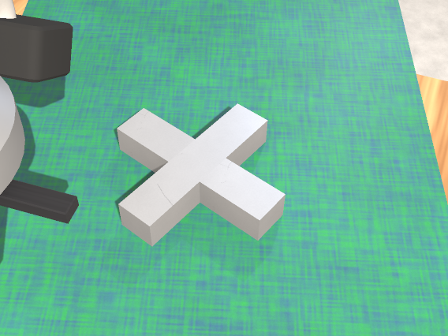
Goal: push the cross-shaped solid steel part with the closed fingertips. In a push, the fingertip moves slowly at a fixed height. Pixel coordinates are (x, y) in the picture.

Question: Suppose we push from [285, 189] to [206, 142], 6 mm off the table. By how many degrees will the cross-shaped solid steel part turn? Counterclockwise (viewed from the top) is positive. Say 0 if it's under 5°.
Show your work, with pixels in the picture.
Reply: In the picture, it goes mostly left.
The center of mass is at [197, 170].
The push's line passes above the center of mass.
Pushing left, above the center of mass, turns it counterclockwise.
Answer: 29
